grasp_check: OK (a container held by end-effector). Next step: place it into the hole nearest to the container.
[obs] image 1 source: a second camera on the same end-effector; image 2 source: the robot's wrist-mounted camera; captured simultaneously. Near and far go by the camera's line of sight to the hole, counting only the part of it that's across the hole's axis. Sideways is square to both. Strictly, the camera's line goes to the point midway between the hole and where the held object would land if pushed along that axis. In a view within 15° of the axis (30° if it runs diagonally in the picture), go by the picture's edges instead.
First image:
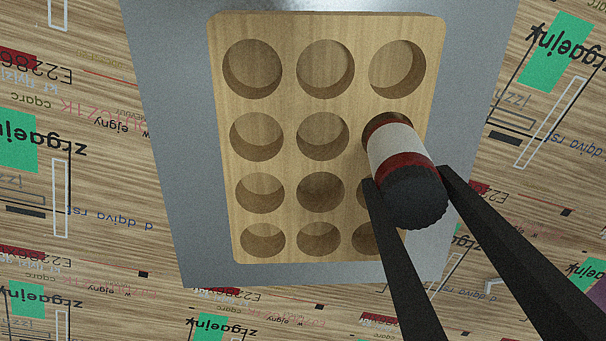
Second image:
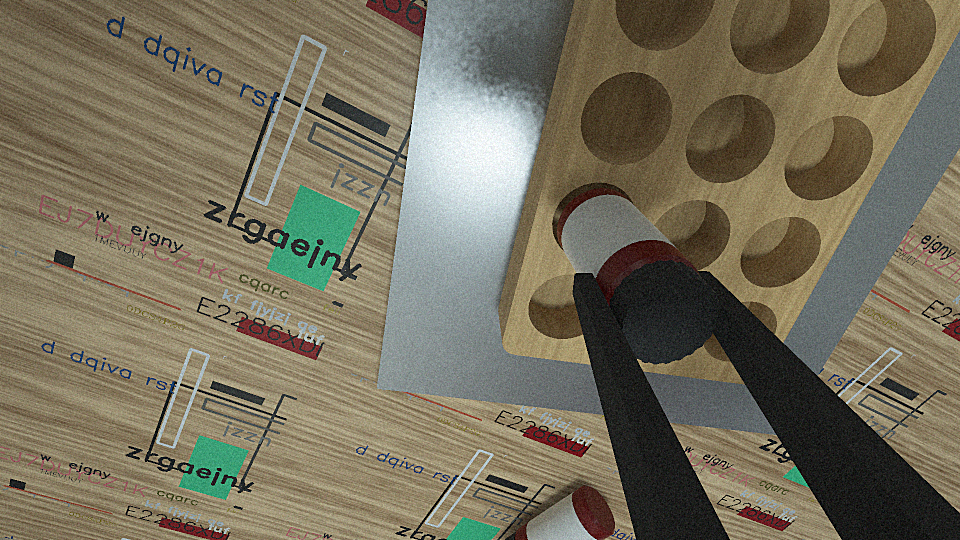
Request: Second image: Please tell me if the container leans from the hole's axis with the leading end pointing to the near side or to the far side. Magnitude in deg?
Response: 3.3° to the near side
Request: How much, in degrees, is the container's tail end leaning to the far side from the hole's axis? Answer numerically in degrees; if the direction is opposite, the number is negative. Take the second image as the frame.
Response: 3.3
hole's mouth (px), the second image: [593, 222]
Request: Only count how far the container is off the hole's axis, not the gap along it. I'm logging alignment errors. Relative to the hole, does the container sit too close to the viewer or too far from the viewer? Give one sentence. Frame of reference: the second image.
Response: It sits too close to the viewer.
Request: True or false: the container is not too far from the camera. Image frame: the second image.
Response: True
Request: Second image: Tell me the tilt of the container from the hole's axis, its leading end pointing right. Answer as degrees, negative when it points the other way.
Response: -4.8
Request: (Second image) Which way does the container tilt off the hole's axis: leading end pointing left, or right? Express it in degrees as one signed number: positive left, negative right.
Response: 4.8
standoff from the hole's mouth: 4.5 mm
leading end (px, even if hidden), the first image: [390, 140]
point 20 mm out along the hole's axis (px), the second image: [604, 242]
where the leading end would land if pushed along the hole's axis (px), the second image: [592, 219]
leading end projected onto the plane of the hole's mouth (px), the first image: [389, 138]
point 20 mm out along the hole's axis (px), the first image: [395, 149]
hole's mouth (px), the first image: [387, 136]
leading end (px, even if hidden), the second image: [594, 224]
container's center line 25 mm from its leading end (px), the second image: [614, 250]
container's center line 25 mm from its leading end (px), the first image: [397, 157]
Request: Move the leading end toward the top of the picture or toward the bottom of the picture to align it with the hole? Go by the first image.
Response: up
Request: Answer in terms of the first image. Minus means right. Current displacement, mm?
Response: -1.1 mm
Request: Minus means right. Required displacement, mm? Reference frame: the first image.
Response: 1.1 mm
